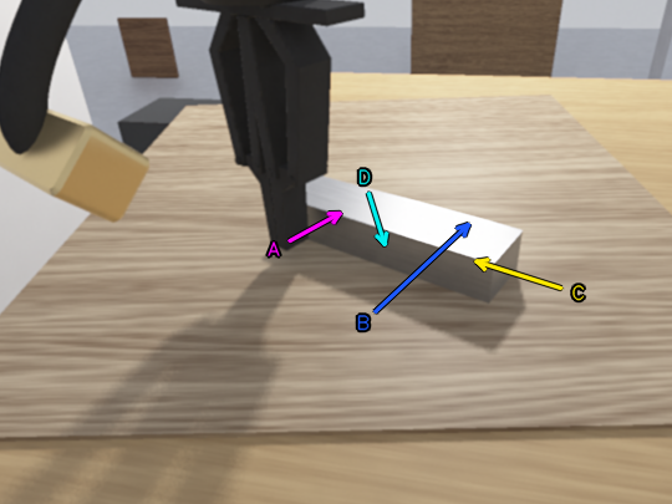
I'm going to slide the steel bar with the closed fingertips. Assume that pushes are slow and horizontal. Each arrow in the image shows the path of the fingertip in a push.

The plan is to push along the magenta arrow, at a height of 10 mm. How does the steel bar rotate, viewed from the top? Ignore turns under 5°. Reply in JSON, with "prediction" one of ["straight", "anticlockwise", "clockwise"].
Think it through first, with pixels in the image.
The push goes from [289, 240] to [339, 213].
In the image, it goes mostly right.
The center of mass is at [393, 231].
The push's line passes above the center of mass.
Pushing right, above the center of mass, turns it clockwise.
Answer: {"prediction": "clockwise"}
